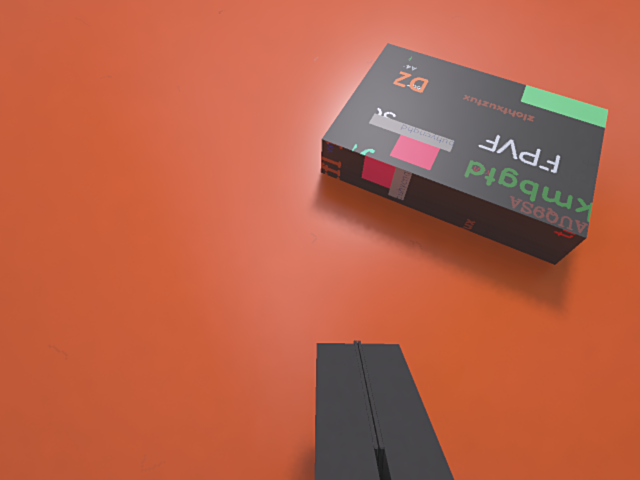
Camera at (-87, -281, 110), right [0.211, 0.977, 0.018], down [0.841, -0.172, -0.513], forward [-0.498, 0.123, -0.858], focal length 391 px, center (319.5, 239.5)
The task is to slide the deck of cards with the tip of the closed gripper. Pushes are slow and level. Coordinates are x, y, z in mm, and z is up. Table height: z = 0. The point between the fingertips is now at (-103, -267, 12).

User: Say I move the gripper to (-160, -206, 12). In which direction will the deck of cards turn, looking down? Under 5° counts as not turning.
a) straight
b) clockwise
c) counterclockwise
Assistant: c
